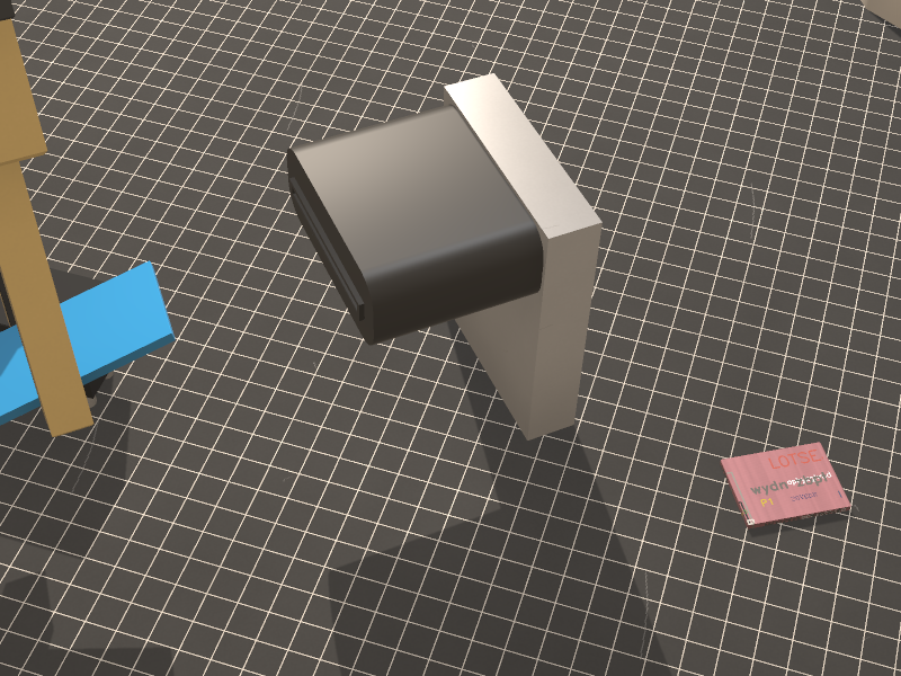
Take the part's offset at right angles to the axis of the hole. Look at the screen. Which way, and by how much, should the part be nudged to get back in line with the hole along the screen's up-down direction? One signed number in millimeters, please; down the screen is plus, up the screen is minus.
-0.8 mm

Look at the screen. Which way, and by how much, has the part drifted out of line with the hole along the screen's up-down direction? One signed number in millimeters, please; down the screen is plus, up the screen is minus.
+0.8 mm

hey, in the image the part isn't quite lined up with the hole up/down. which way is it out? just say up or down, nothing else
down

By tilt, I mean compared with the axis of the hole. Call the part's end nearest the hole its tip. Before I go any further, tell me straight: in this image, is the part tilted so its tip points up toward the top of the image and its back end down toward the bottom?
Yes

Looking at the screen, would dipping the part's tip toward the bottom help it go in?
Yes

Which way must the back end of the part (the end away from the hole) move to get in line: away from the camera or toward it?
Toward it

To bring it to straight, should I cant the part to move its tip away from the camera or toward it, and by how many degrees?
Tip away from the camera, 11°

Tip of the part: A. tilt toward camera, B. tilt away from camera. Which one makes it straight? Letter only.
B
